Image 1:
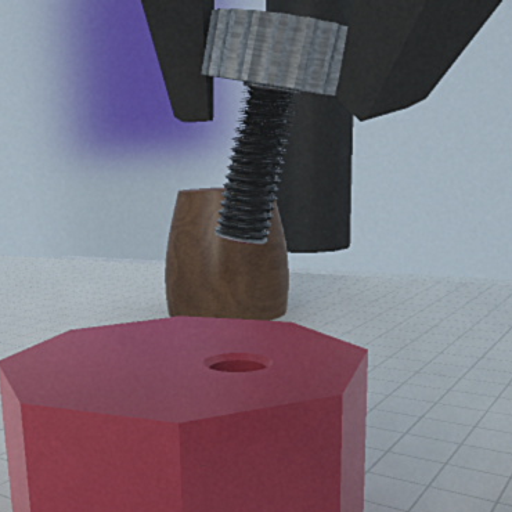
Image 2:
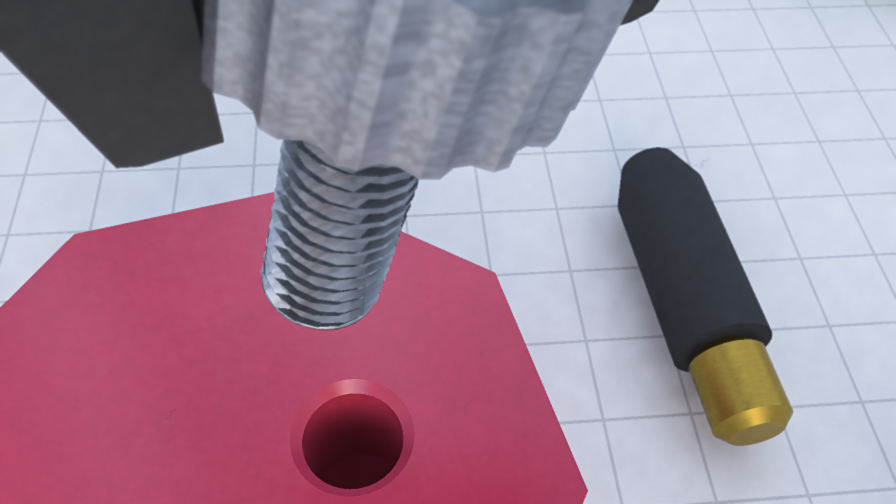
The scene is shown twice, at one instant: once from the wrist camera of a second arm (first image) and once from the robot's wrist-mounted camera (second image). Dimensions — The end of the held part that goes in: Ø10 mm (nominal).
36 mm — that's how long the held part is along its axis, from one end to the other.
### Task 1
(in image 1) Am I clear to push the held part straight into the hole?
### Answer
No. Swing the held part's rear end 12° left and 6° to the far side, pivoting on its leading end. Shift the held part 0.9 mm left and 4.2 mm to the near side. Then slide it straight in.
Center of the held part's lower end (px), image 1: (240, 237)
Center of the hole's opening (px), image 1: (237, 362)
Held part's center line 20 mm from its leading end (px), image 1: (263, 124)
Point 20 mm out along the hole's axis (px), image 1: (235, 253)
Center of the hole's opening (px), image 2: (352, 435)
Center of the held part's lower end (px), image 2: (320, 282)
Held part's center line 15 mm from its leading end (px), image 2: (352, 158)
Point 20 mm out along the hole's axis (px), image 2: (339, 338)
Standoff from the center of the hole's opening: 22.3 mm
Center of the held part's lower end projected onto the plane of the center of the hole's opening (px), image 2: (338, 399)
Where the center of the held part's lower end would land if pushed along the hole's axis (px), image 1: (242, 355)
